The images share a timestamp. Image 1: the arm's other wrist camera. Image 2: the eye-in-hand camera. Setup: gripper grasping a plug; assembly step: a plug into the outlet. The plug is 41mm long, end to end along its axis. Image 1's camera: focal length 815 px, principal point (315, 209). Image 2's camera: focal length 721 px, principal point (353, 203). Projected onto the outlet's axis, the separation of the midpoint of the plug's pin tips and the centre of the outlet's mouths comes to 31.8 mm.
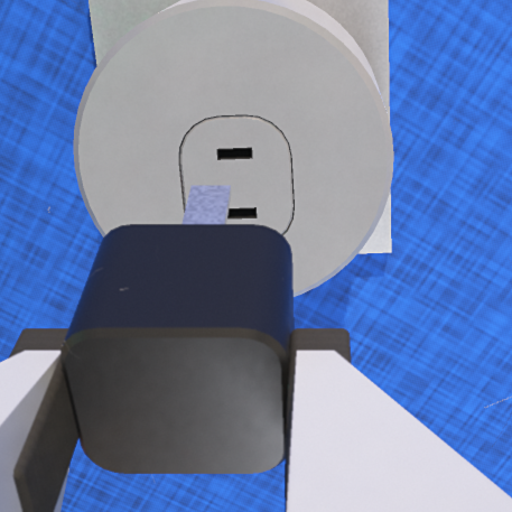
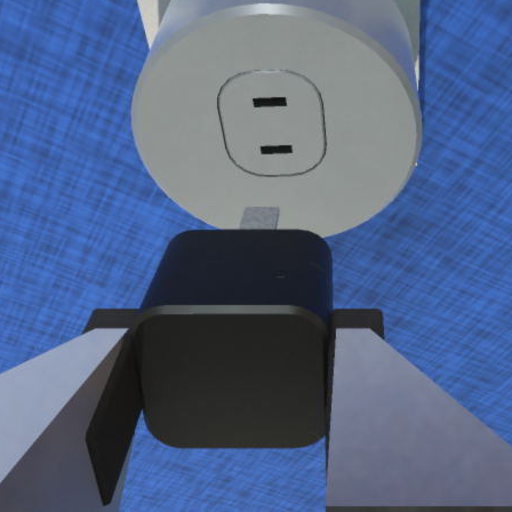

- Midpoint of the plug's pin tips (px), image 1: (214, 220)
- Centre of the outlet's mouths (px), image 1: (237, 183)
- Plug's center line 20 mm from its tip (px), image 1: (199, 299)
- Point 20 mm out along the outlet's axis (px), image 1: (226, 217)
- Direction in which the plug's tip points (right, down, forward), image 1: [0.00, -0.56, 0.83]
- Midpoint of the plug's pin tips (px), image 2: (264, 239)
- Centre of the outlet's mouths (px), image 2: (273, 126)
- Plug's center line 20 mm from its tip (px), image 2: (251, 299)
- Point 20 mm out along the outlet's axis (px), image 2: (265, 184)
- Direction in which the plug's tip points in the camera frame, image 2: [0.00, -0.45, 0.89]
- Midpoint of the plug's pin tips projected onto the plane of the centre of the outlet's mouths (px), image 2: (276, 140)
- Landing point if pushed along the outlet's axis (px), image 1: (234, 166)
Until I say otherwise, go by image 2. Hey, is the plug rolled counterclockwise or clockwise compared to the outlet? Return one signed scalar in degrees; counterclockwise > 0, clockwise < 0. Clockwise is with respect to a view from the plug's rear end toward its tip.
-2
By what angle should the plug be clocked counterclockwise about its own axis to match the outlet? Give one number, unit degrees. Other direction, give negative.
2
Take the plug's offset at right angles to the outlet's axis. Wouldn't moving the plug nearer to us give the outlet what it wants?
Yes
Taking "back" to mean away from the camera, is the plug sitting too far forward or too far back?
too far back
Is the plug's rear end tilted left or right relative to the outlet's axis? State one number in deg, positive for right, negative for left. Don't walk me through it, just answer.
-3
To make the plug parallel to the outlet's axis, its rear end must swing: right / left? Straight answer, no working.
Right
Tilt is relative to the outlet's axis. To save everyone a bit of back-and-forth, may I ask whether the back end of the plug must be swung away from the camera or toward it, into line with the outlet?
Away
